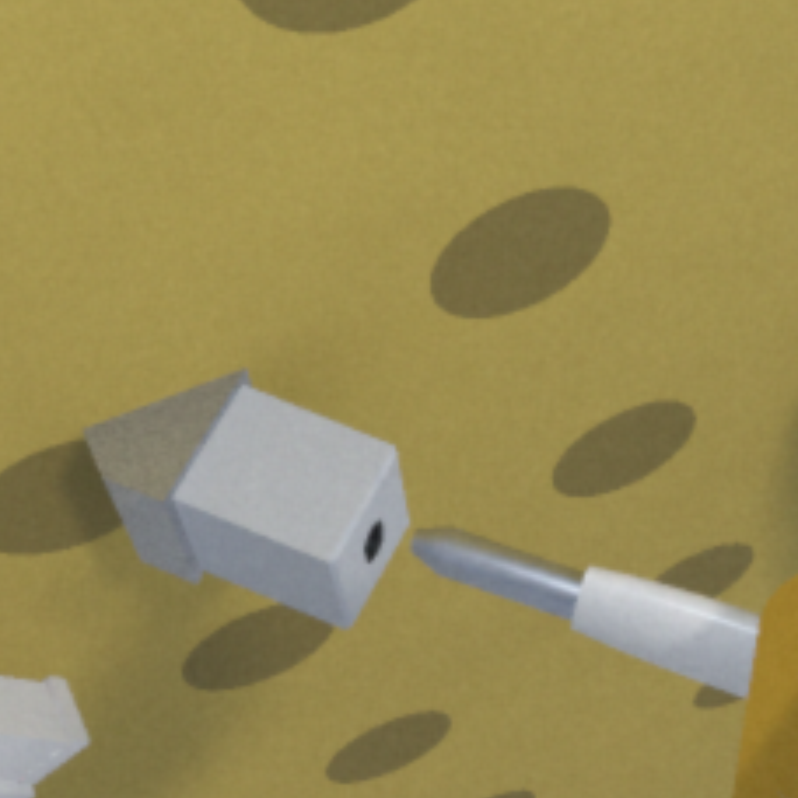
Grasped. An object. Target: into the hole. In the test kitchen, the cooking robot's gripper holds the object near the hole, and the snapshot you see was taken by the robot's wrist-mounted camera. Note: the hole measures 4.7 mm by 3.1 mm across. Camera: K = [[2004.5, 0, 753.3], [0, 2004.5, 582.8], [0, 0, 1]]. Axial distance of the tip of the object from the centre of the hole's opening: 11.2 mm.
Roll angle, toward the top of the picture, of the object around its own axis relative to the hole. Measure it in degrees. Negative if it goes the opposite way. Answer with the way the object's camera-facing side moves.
+4
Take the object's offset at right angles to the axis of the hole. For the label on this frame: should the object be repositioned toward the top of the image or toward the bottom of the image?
Bottom
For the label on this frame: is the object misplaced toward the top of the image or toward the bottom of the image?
Top
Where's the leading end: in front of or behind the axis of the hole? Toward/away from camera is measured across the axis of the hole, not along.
In front
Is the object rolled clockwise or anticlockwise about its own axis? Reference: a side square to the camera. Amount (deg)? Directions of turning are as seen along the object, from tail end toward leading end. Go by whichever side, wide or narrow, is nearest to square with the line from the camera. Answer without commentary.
Clockwise, 27°
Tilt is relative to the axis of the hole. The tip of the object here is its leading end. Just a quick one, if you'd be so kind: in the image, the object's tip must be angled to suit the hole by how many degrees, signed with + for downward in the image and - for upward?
-3°
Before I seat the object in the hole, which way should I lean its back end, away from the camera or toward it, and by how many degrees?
Toward the camera, by 7 degrees.
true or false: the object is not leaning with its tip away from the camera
true
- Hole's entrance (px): (374, 541)
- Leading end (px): (414, 540)
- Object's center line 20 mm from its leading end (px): (708, 641)
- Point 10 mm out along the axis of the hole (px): (488, 588)
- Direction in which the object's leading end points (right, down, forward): [-0.95, -0.33, -0.02]
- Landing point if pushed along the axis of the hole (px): (258, 476)
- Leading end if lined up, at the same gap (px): (501, 594)
